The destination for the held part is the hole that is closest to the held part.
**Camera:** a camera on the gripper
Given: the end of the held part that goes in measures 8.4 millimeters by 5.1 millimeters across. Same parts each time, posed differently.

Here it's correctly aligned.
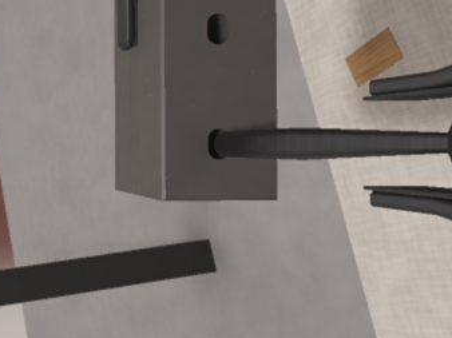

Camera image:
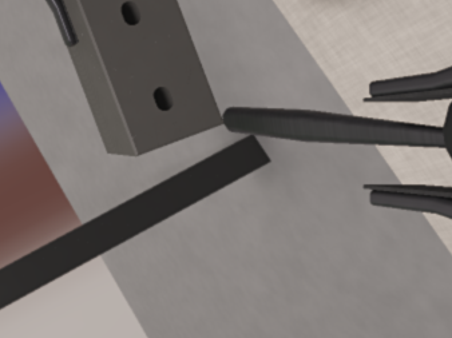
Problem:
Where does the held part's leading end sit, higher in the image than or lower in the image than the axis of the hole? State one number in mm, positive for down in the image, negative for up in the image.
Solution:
10.4
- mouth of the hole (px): (163, 98)

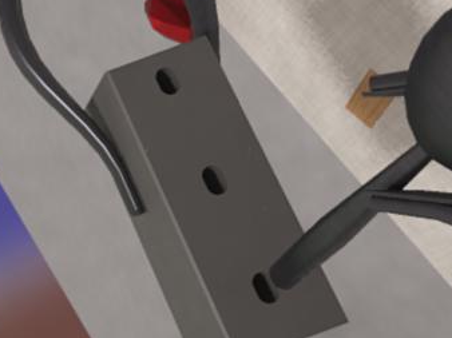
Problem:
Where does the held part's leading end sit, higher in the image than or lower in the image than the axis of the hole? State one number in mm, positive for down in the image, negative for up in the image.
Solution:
-2.3
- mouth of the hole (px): (265, 287)

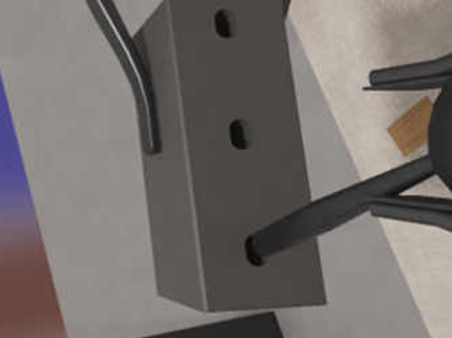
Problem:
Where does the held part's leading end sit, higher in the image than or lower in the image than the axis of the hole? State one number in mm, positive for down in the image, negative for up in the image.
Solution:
-1.4
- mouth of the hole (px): (256, 250)

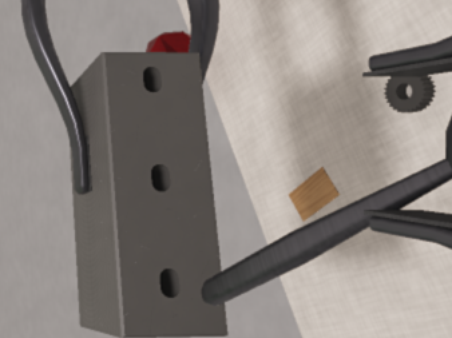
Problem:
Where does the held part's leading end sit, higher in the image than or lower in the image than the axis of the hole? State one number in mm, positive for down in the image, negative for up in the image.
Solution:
3.6
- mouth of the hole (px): (169, 283)

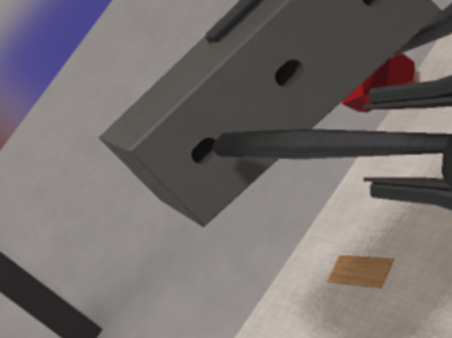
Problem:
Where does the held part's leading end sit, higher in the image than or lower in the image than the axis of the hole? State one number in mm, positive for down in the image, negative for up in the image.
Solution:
-3.3
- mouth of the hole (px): (205, 151)
